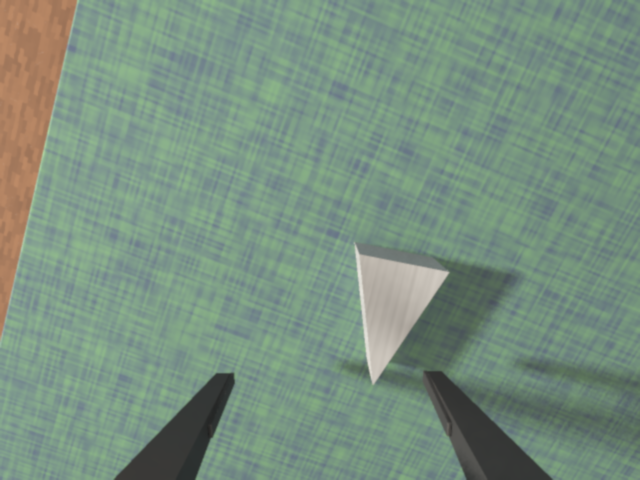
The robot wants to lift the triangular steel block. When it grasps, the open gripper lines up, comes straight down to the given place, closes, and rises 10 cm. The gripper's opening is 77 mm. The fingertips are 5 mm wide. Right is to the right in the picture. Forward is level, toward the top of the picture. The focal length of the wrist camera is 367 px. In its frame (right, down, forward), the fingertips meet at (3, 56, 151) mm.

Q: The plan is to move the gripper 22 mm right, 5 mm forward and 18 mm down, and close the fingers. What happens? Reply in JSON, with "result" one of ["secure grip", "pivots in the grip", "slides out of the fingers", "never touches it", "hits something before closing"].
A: {"result": "secure grip"}

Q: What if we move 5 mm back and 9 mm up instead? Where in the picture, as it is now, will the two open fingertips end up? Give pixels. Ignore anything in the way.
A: (229, 403) and (428, 401)

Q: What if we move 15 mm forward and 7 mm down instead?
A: (237, 336) and (420, 334)
